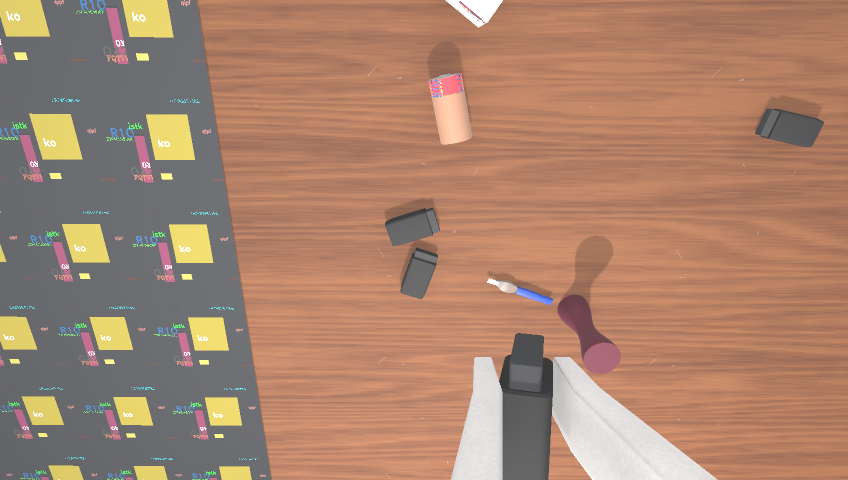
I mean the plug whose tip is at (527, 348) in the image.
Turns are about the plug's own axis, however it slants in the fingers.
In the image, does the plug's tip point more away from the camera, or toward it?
Toward

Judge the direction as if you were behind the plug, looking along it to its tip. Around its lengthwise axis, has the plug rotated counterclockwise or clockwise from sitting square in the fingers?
Counterclockwise
